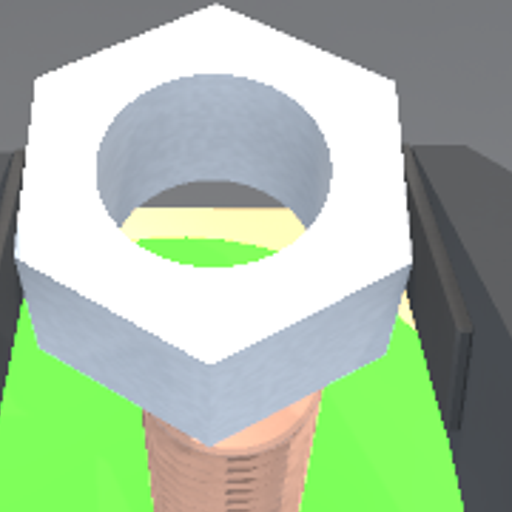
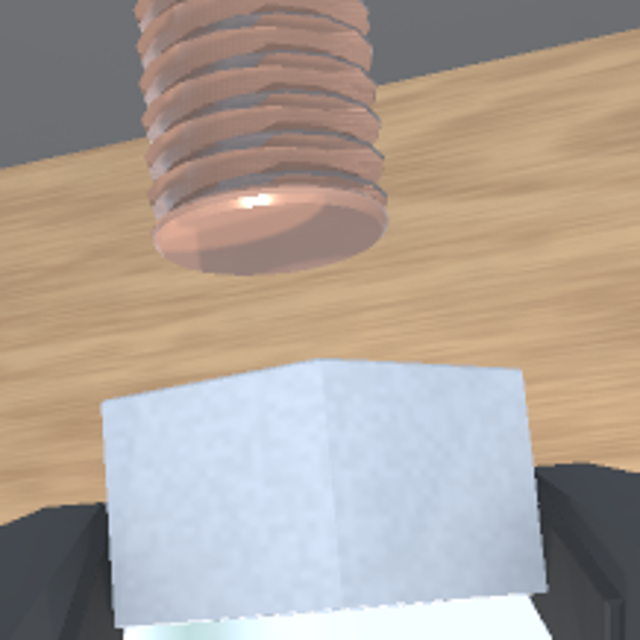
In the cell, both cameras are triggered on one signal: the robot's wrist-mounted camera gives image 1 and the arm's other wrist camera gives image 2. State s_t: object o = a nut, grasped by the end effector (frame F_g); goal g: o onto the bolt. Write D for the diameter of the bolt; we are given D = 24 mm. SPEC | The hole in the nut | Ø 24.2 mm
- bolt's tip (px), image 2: (271, 242)
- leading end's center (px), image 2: (306, 405)
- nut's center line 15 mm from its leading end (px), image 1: (213, 194)
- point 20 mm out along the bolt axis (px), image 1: (233, 286)
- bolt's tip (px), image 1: (230, 365)
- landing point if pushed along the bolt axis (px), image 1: (212, 327)
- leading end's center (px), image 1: (212, 265)
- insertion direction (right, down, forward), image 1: [0.02, 0.57, 0.82]
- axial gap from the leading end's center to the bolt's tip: 16 mm
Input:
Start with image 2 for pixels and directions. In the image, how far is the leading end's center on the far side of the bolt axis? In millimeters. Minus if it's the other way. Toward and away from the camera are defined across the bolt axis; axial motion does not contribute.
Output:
5
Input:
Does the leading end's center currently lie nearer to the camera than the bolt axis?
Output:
no
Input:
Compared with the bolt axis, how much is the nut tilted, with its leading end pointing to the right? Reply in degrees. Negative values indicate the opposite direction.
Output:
0
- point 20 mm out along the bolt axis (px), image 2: (289, 443)
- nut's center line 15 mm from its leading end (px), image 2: (319, 555)
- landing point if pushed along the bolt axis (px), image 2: (293, 256)
